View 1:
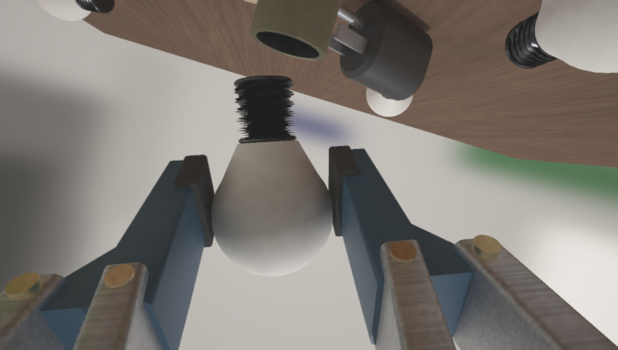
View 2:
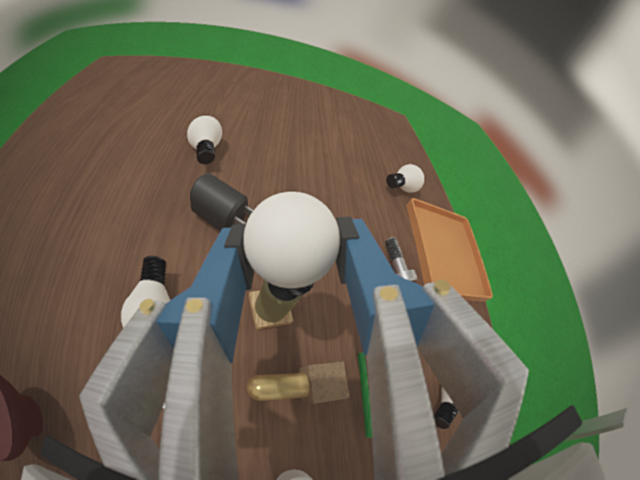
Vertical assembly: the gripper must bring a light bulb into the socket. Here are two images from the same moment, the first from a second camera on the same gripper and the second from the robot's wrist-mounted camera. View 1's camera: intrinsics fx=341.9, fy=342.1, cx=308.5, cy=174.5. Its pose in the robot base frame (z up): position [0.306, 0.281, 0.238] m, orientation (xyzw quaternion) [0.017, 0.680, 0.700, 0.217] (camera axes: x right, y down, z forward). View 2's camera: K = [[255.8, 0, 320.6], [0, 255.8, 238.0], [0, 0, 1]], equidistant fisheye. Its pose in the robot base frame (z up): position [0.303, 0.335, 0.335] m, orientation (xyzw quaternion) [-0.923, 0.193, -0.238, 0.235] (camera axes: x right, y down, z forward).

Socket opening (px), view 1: (287, 45)
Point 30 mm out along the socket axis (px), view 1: (260, 148)
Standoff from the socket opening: 11.6 mm
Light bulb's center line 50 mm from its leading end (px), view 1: (276, 254)
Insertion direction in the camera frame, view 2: [-0.35, 0.52, 0.78]
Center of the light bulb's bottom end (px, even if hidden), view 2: (298, 280)

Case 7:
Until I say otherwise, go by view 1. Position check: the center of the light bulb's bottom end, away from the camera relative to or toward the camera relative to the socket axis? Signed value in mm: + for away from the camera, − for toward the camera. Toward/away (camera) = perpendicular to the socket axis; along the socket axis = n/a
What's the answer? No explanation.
-1.9

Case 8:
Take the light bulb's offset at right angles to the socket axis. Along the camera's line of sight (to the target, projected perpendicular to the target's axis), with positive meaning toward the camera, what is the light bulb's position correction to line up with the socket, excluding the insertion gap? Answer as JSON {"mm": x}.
{"mm": -1.9}

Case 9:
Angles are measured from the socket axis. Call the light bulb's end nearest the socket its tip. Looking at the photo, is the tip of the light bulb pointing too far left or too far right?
It's pointing too far left.

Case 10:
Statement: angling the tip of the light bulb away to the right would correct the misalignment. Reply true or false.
true
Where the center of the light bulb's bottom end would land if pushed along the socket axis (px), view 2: (292, 288)
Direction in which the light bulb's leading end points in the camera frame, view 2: [-0.02, 0.53, 0.85]
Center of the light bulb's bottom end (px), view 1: (263, 80)
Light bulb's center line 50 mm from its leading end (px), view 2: (288, 220)
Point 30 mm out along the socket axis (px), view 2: (300, 258)
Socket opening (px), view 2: (284, 284)
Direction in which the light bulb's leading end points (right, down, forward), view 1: [-0.06, -0.99, -0.10]
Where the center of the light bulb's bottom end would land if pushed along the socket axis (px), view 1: (274, 39)

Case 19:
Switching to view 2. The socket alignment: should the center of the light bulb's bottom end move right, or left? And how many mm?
Left, 4.1 mm
